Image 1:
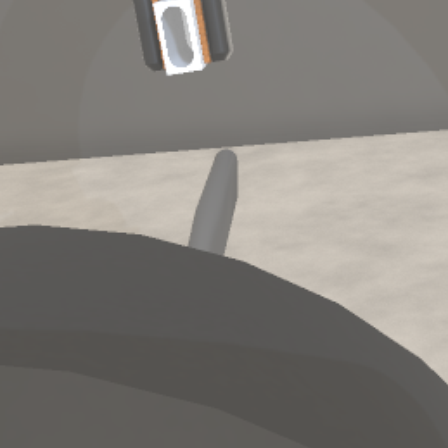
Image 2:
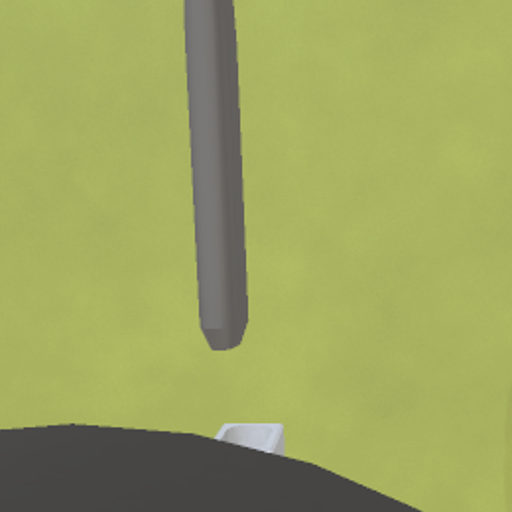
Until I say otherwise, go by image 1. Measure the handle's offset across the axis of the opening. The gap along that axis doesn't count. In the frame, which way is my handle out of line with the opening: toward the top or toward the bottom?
bottom
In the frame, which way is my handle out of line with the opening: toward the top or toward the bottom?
bottom
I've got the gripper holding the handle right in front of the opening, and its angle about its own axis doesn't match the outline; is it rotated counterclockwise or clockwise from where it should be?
It's rotated 9° clockwise from where it should be.
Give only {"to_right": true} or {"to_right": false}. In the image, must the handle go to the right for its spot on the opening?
{"to_right": false}
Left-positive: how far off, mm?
-13 mm
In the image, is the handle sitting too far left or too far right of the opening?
Right
